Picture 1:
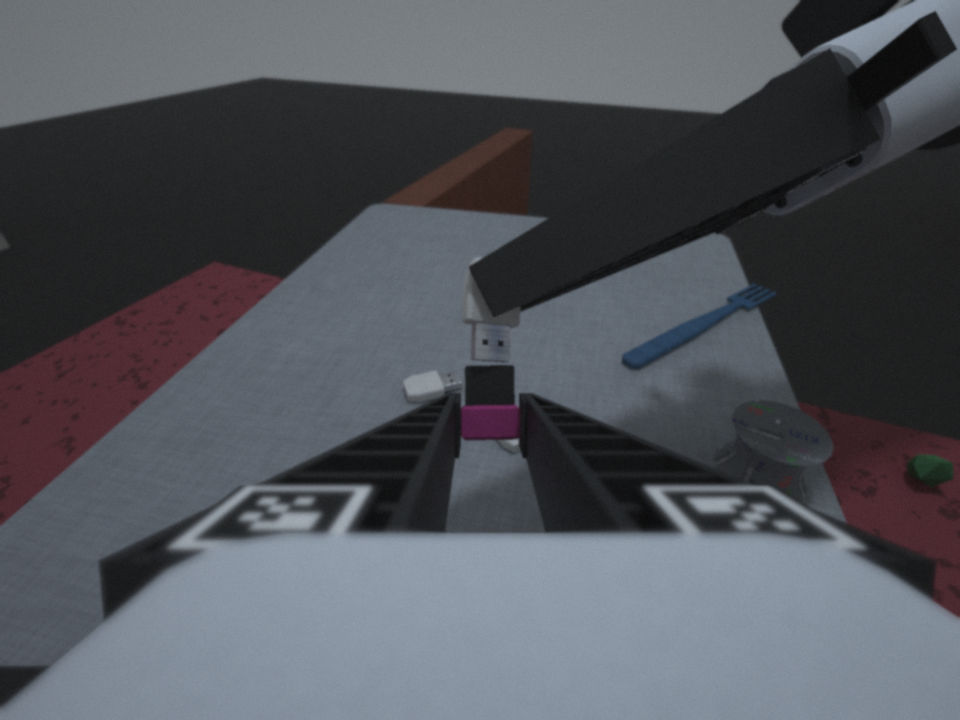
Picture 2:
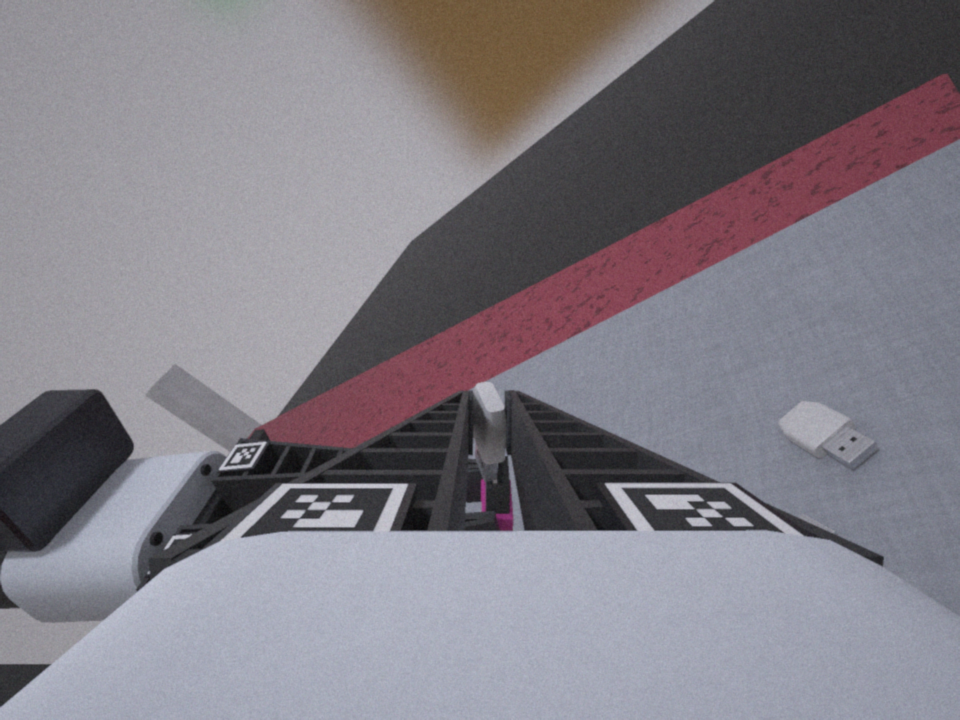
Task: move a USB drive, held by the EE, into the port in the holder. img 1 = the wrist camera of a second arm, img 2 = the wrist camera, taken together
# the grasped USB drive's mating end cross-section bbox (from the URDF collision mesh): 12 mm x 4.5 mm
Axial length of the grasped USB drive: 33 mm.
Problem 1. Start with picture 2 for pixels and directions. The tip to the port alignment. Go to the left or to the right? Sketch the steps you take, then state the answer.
Tip at (485, 468), port at (497, 471)
Gap along the axis ≈ 1.3 mm
Pushed straight in, it lands at (485, 470)
Its miss has a component of 11.9 px to the left
Scale that way ≈ 2.84 px/mm
Offset = 11.9 / 2.84 = 4.2 mm
So: Right

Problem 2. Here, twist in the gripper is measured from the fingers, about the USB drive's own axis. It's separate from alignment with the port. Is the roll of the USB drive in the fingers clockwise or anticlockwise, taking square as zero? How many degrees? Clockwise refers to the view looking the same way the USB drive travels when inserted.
Anticlockwise, 16 degrees

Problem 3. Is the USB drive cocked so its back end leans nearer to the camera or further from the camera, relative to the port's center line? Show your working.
If it were straight, the USB drive would be seen about 45° from end-on
It's seen about 42° from end-on
Its back end leans 45 - 42 = 3° nearer to the camera, so its tip points further from the camera
So: Nearer

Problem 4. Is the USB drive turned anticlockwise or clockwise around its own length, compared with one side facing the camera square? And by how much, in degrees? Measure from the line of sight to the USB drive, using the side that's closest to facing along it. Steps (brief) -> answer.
Across its tip, its midline runs from (479, 469) to (491, 467)
Square to the camera, that would run from (479, 467) to (492, 468)
So it's rolled about 20° anticlockwise
So: Anticlockwise, 20 degrees

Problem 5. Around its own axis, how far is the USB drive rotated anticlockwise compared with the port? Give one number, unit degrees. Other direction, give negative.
+17

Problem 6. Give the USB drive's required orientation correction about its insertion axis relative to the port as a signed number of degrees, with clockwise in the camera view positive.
17°

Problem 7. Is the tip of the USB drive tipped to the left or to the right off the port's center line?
Left

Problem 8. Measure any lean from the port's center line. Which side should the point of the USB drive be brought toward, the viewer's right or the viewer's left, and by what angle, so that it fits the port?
The viewer's right, 2°

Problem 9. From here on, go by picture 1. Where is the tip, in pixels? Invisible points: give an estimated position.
(489, 361)

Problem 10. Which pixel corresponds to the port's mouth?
(488, 366)

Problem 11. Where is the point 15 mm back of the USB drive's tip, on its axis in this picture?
(491, 315)

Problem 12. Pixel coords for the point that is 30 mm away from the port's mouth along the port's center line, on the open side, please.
(487, 277)

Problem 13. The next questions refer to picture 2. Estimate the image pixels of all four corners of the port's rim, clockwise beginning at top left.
(490, 458), (503, 458), (505, 484), (490, 484)

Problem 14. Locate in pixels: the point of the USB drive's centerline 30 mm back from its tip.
(489, 403)

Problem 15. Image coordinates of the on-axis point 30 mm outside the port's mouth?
(499, 403)

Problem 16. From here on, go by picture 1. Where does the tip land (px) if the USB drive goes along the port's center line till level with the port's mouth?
(489, 365)
